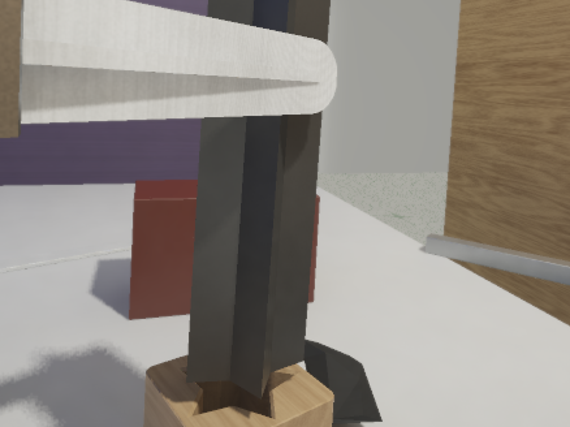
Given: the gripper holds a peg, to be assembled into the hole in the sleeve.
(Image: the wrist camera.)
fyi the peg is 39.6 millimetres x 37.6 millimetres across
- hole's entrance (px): [237, 381]
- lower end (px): [242, 360]
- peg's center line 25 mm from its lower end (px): [247, 288]
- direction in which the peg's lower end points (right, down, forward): [-0.07, 0.99, 0.07]
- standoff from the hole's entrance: 8.6 mm
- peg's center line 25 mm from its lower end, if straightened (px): [246, 288]
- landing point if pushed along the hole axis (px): [241, 385]
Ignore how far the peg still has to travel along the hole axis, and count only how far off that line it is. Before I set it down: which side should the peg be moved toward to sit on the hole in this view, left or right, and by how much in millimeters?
Left, 1.2 millimeters
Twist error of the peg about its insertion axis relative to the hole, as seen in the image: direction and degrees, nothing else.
clockwise 15°
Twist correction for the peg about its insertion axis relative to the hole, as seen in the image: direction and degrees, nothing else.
counterclockwise 15°
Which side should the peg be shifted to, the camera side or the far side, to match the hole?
The far side, 2.0 mm.
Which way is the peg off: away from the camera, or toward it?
toward
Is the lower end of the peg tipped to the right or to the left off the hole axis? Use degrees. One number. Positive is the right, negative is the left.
-1
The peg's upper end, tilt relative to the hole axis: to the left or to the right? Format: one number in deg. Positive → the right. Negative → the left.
+1
